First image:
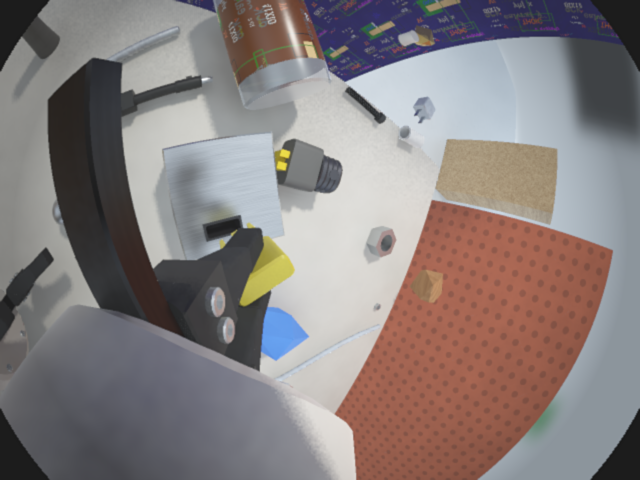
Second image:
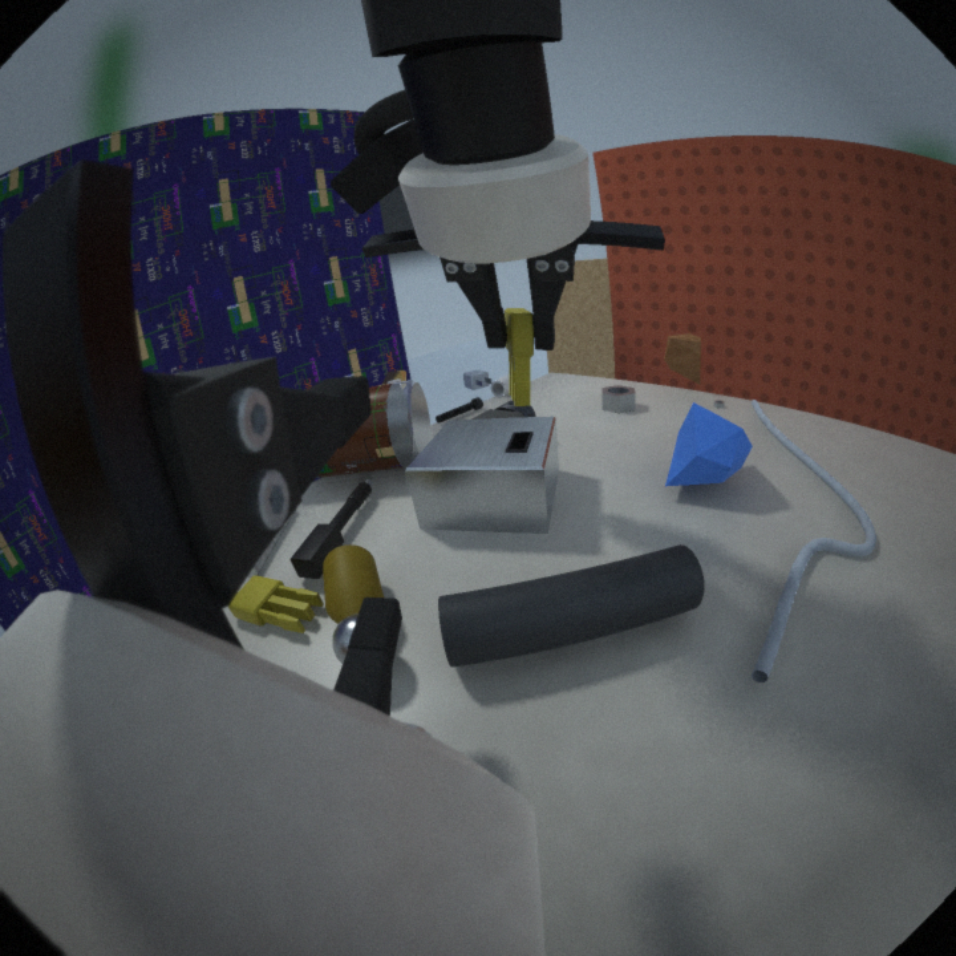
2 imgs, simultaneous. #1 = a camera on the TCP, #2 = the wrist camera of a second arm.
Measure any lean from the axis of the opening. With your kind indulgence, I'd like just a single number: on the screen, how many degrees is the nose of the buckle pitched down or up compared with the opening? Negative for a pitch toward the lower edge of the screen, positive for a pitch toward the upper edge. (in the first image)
+6°
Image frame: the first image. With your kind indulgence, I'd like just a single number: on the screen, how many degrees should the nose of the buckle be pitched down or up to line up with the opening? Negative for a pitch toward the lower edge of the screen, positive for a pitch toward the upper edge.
-6°
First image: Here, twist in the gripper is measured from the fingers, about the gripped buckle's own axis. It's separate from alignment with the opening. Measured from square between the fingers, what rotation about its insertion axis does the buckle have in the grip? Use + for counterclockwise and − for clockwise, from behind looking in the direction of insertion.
20°
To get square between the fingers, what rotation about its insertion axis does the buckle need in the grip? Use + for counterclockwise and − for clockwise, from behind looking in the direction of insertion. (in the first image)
-20°
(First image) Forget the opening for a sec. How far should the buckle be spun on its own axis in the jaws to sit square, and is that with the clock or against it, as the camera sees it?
20 degrees with the clock
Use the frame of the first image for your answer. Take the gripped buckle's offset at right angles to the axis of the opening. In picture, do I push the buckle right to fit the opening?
No
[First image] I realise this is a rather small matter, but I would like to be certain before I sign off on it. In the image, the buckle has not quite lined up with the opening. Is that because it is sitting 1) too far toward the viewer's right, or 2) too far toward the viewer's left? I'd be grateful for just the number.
1
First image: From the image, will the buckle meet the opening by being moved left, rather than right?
Yes
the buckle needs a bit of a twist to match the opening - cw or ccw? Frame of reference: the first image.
cw
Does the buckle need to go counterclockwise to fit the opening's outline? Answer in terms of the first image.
No
